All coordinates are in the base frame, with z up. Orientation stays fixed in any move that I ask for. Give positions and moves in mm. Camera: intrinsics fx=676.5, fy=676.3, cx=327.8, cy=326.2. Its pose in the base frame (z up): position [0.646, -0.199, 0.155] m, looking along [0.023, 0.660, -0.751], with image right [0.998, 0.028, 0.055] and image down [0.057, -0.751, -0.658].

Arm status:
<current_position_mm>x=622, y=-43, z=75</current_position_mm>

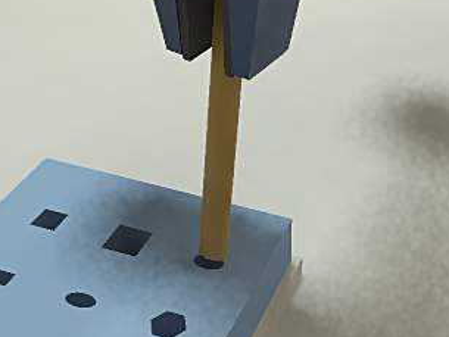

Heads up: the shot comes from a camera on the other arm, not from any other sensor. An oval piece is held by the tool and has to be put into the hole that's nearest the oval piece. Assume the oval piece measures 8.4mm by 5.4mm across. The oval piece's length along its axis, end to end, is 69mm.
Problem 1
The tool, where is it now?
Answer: x=622, y=-43, z=75
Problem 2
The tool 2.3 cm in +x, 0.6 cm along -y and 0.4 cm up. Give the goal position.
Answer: x=645, y=-49, z=79
